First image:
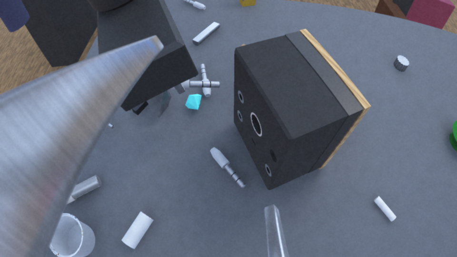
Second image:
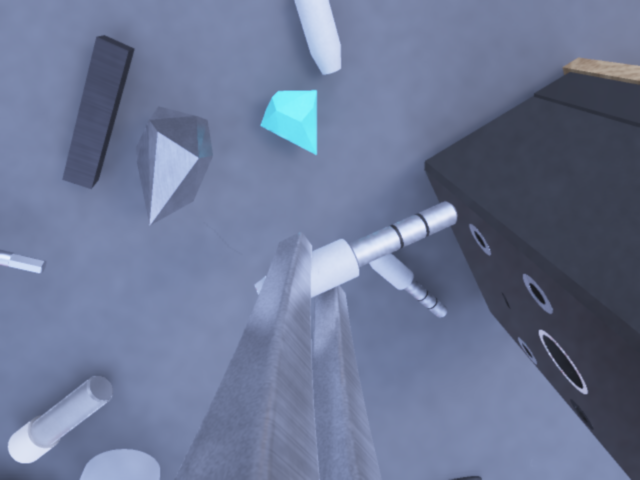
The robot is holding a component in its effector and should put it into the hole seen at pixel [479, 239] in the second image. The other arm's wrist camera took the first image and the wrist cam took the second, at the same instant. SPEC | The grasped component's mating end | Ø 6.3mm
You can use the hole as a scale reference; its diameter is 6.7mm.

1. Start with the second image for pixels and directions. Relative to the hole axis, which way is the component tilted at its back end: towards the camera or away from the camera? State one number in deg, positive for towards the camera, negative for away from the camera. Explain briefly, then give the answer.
If it were straight, the component would be seen about 80° from end-on
It's seen about 61° from end-on
Its back end leans 80 - 61 = 19° towards the camera, so its tip points away from the camera
Final answer: +19
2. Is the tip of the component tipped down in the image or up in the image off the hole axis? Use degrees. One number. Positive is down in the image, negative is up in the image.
+5
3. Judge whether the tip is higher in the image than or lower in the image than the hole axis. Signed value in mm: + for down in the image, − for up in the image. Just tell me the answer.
-10.9
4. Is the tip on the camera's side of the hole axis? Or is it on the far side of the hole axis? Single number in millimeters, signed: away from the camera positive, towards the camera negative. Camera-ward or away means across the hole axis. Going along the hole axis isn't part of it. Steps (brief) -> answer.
The second image: tip at (451, 211), hole at (479, 239)
The first image: tip at (219, 84), hole at (239, 116)
Let g be the gap along the axis, d the offset away from the second image's camera, and s the offset downward in the second image
s ≈ -10.9 mm
In the second image it looks 2.1 mm out along the axis: 0.98 g + 0.2 d + 0.01 s = 2.1
In the first image it looks -35.4 mm across the axis (down is positive): 0.93 d + 0.37 s = -35.4
Solving: g = 9.1 mm, d = -33.7 mm
Final answer: -33.7
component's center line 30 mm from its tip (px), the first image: (188, 84)
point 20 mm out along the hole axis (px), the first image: (221, 122)
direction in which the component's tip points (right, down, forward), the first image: [0.97, -0.01, 0.23]
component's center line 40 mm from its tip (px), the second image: (312, 274)
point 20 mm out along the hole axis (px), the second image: (426, 269)
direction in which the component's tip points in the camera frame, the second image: [0.90, -0.39, 0.20]
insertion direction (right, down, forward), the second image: [0.85, -0.51, -0.11]
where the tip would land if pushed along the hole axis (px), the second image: (483, 193)
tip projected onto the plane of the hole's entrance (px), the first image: (228, 81)
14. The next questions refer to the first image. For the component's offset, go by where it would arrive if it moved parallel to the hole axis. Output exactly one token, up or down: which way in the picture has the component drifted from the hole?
up
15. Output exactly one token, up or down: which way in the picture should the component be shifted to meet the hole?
down
